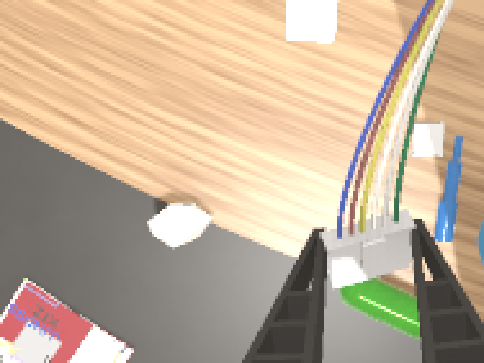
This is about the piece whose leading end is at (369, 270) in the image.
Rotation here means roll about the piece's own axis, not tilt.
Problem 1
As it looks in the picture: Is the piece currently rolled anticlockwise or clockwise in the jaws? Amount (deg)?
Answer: anticlockwise, 16 degrees
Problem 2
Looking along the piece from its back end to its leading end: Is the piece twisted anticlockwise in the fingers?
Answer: yes
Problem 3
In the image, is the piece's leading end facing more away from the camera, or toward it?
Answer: away
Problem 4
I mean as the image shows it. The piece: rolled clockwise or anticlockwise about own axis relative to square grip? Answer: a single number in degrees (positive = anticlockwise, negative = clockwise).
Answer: +16
